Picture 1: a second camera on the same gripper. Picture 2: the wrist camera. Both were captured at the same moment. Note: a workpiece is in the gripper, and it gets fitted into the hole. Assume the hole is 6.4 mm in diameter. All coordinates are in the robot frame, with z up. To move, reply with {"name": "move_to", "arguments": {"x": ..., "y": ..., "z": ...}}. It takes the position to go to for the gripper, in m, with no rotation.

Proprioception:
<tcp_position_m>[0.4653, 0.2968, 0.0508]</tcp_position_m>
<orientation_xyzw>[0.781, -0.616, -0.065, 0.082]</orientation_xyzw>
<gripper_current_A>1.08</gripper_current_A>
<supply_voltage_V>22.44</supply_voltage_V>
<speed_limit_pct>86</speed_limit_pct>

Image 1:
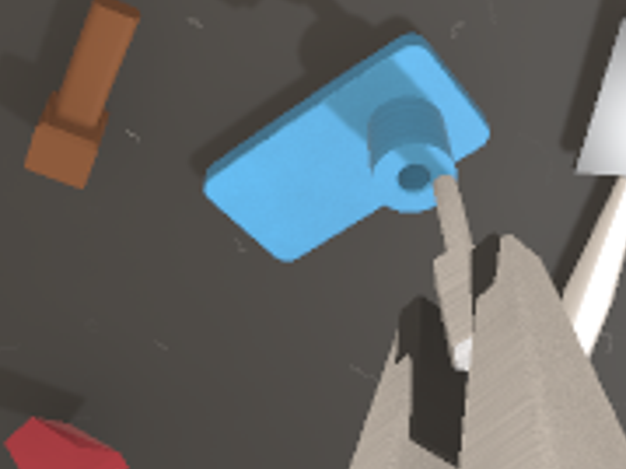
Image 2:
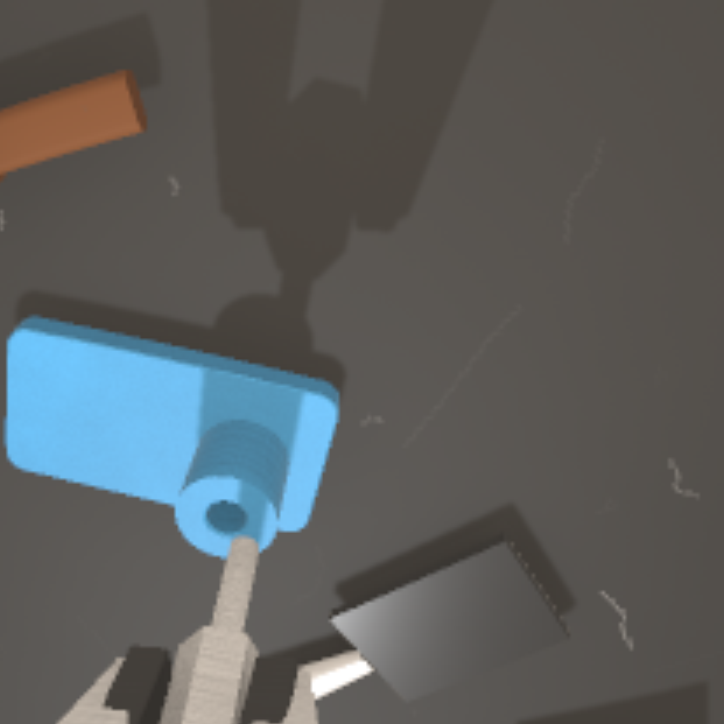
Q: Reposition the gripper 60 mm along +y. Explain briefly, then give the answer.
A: Now at [0.4653, 0.2968, 0.0508]
Move by [0.0000, 0.0600, 0.0000]
x: 0.4653 + 0.0000 = 0.4653
y: 0.2968 + 0.0600 = 0.3568
z: 0.0508 + 0.0000 = 0.0508
So: {"name": "move_to", "arguments": {"x": 0.4653, "y": 0.3568, "z": 0.0508}}
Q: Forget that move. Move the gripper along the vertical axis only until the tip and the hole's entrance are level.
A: {"name": "move_to", "arguments": {"x": 0.4653, "y": 0.2968, "z": 0.0507}}
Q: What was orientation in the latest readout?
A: [0.781, -0.616, -0.065, 0.082]
